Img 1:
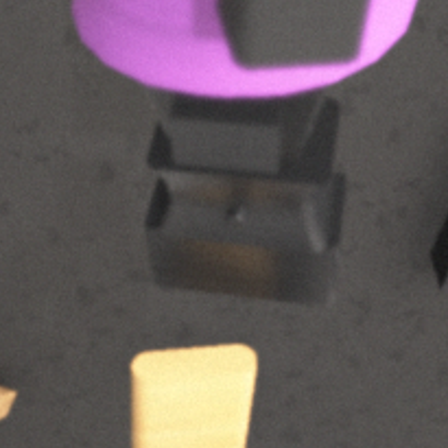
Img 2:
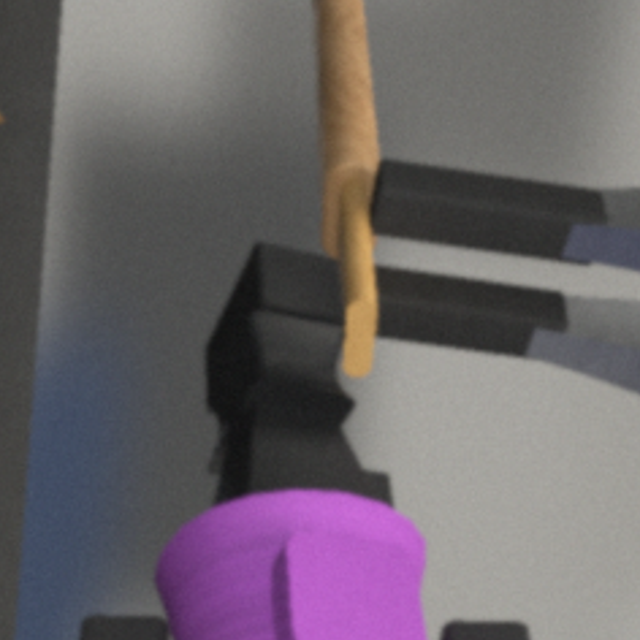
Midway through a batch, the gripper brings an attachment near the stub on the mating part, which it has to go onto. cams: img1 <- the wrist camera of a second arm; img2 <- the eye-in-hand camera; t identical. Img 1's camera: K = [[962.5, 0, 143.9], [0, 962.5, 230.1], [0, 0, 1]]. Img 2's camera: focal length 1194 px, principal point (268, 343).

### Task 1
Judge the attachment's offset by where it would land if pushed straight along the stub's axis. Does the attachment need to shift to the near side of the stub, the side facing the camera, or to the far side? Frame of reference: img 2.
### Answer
far

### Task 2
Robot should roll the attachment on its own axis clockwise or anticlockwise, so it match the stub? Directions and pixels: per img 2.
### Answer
anticlockwise

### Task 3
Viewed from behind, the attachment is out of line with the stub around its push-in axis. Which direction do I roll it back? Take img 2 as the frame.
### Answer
Counterclockwise

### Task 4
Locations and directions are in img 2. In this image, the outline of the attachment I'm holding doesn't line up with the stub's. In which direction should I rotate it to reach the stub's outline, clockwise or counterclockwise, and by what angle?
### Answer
Counterclockwise, 19.2°.

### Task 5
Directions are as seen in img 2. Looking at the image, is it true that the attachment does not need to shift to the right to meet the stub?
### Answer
No

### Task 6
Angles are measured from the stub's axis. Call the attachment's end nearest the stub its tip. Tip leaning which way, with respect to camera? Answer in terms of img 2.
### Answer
Toward the camera.

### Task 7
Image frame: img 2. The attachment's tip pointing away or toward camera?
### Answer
toward

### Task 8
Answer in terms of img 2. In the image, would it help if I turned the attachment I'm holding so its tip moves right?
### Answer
Yes
